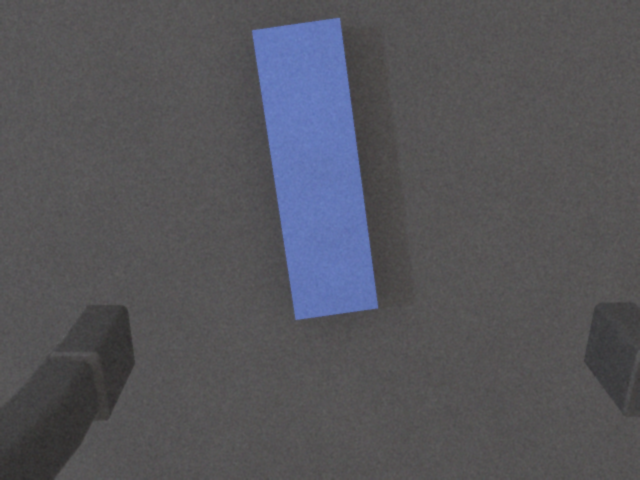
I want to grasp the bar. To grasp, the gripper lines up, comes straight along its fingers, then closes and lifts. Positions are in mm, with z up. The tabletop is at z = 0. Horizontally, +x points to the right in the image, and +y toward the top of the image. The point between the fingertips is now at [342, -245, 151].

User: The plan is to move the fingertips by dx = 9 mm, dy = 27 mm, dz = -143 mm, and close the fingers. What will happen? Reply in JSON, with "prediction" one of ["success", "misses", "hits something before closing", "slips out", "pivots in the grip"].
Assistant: {"prediction": "success"}
